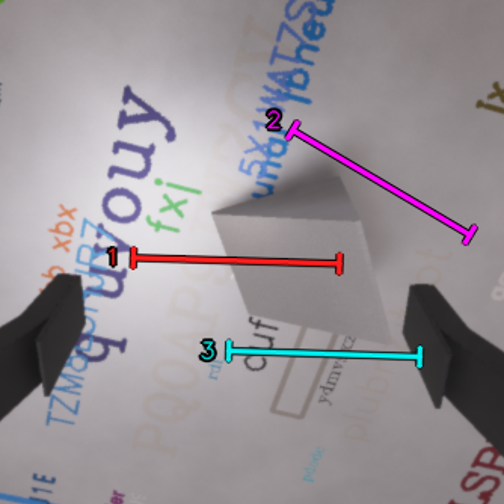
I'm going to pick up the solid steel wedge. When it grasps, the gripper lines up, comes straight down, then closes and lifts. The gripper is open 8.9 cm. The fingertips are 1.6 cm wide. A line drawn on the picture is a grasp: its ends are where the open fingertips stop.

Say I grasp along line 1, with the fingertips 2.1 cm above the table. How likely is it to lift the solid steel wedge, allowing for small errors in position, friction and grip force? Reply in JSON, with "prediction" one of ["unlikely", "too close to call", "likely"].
{"prediction": "unlikely"}
